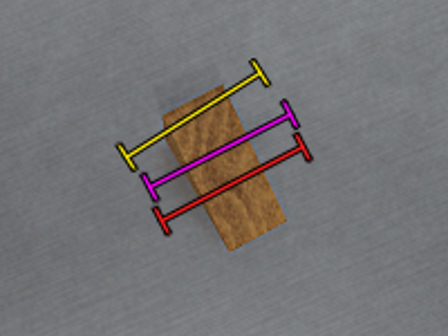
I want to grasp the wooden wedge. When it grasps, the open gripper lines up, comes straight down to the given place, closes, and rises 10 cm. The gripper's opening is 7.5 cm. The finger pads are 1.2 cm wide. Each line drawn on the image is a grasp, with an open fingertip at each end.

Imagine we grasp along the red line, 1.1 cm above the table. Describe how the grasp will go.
It's held firmly, and lifts cleanly.
